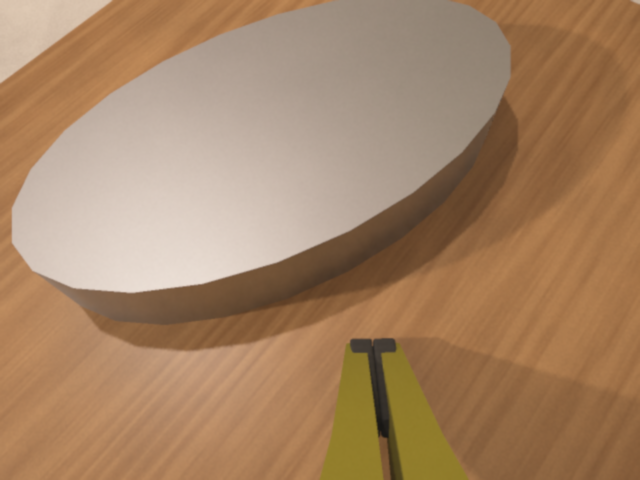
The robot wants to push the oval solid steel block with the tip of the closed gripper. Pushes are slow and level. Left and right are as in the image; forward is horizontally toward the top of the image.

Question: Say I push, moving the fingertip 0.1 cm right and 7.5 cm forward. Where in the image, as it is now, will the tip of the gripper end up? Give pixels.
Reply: (366, 139)

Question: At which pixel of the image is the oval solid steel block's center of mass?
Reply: (282, 149)

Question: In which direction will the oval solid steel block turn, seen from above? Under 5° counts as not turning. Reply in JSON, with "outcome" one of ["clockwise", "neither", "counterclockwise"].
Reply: {"outcome": "counterclockwise"}
